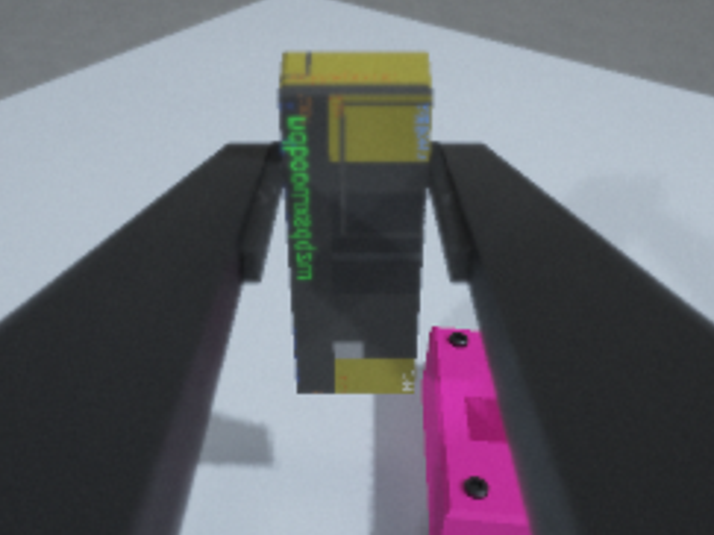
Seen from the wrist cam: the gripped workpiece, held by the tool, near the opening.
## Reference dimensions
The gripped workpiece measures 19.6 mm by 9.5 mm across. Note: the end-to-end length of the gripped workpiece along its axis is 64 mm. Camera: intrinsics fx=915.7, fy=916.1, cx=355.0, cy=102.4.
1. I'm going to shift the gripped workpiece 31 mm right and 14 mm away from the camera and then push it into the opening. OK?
Not yet. Swing the gripped workpiece's tail end 2° right and 15° away from the camera, pivoting on its leading end. Roll it 2° clockwise, as seen from its tail end. Then make that move, and guide it straight in.

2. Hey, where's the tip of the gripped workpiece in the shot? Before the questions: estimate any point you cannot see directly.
x=355, y=372

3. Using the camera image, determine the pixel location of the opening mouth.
x=524, y=422

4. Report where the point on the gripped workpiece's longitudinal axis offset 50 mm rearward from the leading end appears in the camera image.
x=355, y=150

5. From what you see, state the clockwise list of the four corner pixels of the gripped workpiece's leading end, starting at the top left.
x=304, y=353, x=406, y=353, x=408, y=392, x=302, y=392

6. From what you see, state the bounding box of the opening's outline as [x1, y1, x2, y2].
[464, 395, 588, 451]

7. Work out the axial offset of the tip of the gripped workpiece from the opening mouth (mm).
15 mm

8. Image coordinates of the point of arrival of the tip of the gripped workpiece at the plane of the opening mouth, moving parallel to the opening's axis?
x=347, y=441

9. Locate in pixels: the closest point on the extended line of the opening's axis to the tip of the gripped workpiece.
x=538, y=357
